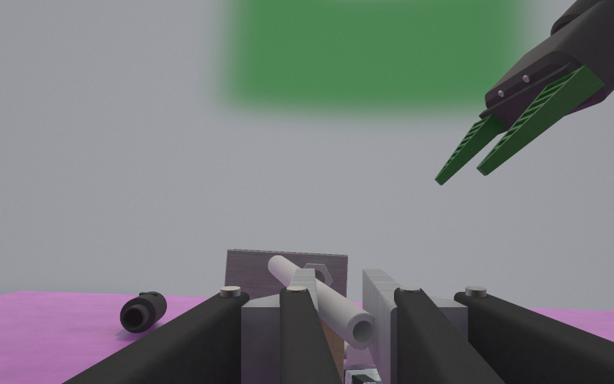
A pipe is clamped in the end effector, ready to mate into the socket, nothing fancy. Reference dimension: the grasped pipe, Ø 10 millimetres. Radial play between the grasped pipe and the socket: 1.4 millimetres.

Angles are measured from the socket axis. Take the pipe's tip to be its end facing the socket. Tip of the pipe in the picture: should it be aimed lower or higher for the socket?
lower

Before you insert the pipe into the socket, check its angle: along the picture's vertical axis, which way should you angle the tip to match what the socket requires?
Down

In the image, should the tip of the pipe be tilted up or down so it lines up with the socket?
down

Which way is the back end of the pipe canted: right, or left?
It's canted right.

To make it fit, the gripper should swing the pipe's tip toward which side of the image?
Right

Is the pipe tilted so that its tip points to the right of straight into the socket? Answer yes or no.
no

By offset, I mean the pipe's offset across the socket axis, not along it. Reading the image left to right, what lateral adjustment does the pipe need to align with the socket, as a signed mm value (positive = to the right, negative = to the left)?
+15.6 mm

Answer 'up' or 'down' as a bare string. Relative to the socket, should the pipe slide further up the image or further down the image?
down
